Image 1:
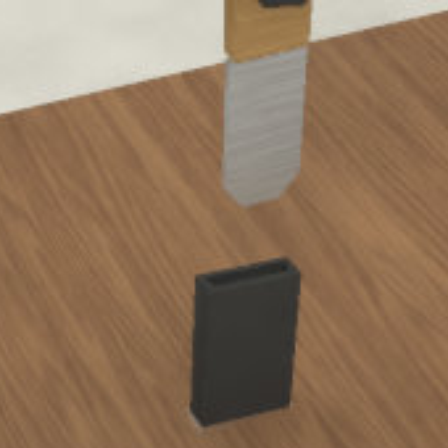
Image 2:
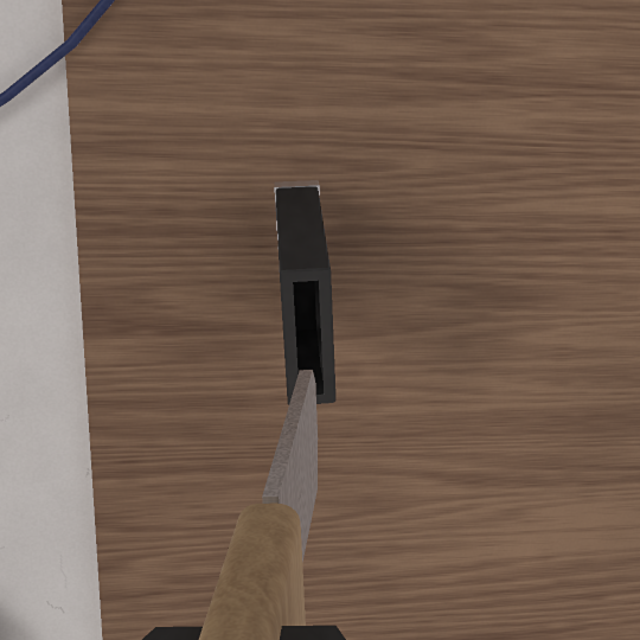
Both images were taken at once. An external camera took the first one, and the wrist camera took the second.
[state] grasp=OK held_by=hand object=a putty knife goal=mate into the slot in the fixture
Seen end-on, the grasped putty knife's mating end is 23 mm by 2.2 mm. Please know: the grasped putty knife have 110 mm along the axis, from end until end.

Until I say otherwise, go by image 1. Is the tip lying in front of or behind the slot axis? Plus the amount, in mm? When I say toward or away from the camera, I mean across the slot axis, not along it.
0.8 mm behind
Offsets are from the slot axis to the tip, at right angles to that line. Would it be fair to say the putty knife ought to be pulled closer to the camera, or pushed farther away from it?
pulled
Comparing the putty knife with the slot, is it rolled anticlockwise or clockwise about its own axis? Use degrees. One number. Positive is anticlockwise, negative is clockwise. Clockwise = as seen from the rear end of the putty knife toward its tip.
0
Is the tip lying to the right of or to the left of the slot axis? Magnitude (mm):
2.1 mm right
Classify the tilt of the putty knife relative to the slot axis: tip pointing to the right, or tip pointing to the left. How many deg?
1 deg right
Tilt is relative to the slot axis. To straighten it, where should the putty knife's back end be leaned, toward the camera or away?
It should be leaned away from the camera.
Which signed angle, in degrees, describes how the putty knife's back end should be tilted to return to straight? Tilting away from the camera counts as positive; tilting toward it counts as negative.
+10°
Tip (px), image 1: [260, 201]
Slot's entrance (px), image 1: [248, 273]
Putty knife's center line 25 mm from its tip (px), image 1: [263, 129]
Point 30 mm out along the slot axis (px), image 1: [254, 182]
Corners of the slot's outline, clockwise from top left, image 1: [205, 277], [283, 261], [291, 270], [212, 286]
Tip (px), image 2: [313, 410]
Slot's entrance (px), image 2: [308, 339]
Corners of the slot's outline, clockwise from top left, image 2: [292, 282], [318, 280], [323, 394], [299, 396]
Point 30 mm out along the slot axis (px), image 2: [316, 417]
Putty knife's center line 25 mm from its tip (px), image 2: [297, 479]
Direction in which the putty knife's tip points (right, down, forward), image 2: [-0.02, -0.32, 0.95]
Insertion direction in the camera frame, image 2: [-0.16, -0.41, 0.90]
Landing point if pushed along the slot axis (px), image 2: [308, 349]
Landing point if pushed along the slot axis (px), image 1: [255, 272]
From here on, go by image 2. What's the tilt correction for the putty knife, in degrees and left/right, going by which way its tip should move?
8° left
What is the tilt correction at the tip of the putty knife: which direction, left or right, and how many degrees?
Left, 8°
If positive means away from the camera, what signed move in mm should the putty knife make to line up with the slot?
-2.2 mm
